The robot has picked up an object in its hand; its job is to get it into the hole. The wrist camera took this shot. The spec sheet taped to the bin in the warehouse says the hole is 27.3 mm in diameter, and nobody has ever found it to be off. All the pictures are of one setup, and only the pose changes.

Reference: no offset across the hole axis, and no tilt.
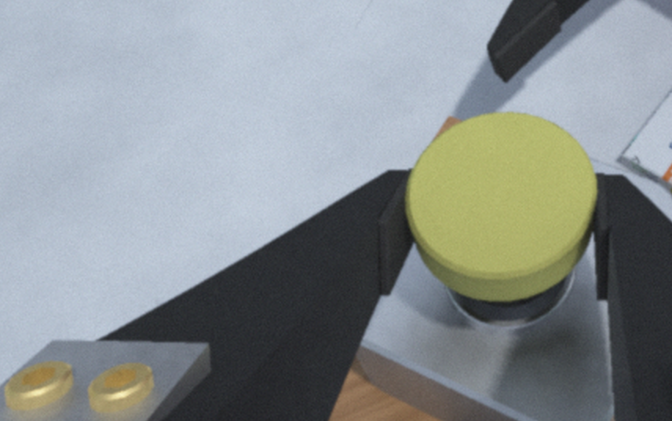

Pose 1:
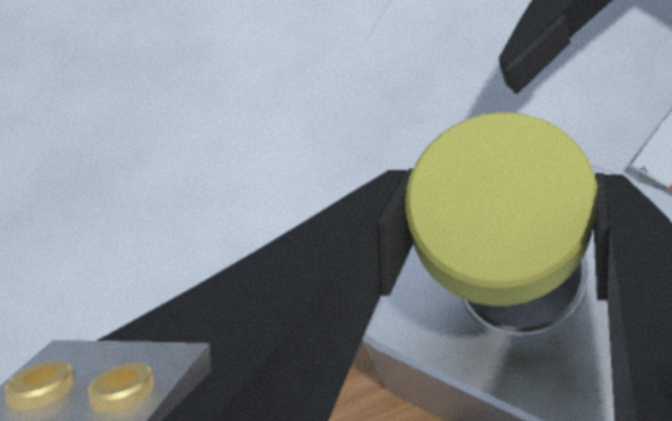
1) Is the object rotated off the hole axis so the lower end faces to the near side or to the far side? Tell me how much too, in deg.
5° to the far side

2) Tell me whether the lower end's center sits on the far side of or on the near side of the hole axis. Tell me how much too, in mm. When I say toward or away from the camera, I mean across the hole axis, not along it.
1.0 mm to the far side

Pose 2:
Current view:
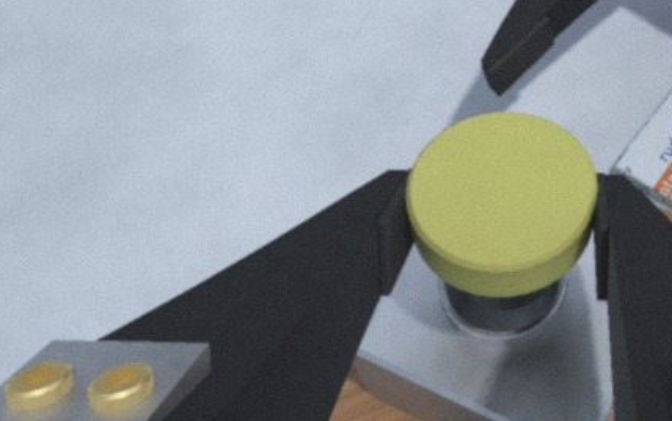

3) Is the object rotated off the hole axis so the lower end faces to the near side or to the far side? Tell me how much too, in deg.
3° to the near side

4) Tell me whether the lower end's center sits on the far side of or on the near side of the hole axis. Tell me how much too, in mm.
1.5 mm to the near side

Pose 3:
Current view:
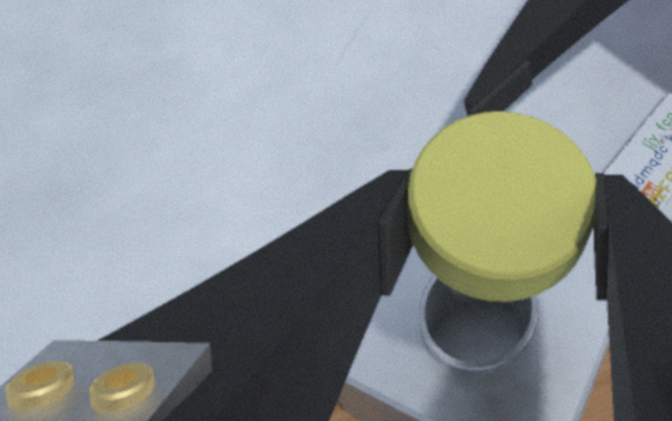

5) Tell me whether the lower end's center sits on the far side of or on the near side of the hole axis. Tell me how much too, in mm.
1.2 mm to the near side
